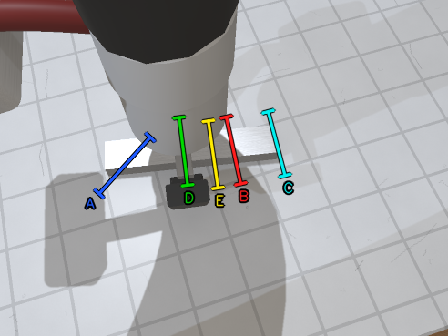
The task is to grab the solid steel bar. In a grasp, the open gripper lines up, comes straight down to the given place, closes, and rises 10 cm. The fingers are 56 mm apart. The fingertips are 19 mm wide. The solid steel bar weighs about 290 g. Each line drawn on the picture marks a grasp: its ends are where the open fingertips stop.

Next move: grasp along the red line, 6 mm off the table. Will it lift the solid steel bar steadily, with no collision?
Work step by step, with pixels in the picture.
Open fingertips: (226, 117) and (240, 183)
Way in: clear.
The fingers overlap it by 7 mm from their tips.
Width at the pads: 24 mm
Once gripped, the pads press on it head-on.
Weight: about 290 g
Center of mass: (191, 150), 31 mm horizontally from the middle of where it's gripped
The pads can hold that.
Answer: Yes
